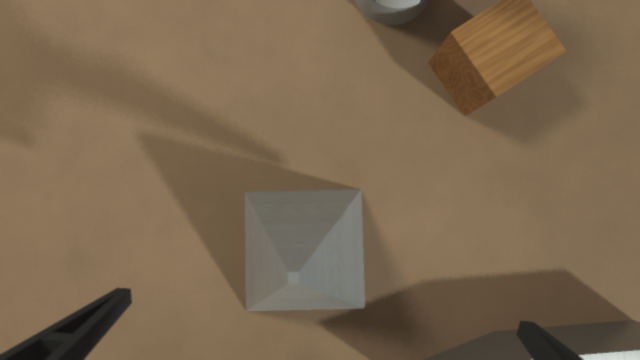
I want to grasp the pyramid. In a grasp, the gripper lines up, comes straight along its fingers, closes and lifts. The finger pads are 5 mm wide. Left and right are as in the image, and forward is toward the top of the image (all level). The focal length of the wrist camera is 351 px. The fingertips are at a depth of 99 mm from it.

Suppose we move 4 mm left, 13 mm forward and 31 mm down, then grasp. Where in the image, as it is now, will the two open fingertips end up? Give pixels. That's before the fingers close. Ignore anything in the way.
(167, 239) and (459, 262)

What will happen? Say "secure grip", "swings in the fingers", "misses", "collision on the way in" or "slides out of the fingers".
secure grip

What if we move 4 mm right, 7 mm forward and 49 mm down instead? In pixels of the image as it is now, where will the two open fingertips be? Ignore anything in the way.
(203, 249) and (461, 270)

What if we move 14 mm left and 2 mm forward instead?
(81, 289) and (466, 321)

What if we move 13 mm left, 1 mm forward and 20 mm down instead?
(125, 279) and (447, 305)

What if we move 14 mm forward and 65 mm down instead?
(207, 229) and (439, 247)

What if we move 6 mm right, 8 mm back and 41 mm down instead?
(200, 290) and (474, 312)

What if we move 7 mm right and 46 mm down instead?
(208, 267) and (472, 288)
